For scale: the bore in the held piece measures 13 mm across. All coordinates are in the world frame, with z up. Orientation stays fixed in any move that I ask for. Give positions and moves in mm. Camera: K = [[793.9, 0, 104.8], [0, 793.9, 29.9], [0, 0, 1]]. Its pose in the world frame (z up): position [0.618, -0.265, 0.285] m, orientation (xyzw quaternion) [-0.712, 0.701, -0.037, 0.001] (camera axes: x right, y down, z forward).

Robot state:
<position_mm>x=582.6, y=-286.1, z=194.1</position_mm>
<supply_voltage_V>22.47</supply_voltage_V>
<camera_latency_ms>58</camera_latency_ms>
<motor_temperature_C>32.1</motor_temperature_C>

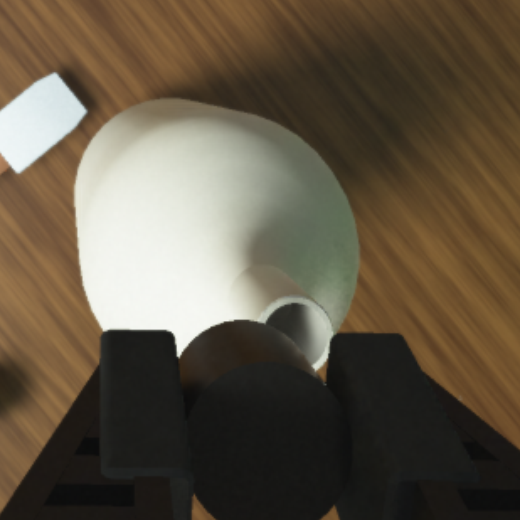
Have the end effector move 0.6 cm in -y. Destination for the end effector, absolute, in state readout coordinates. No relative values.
x=582.6, y=-292.1, z=194.1
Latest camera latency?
58 ms
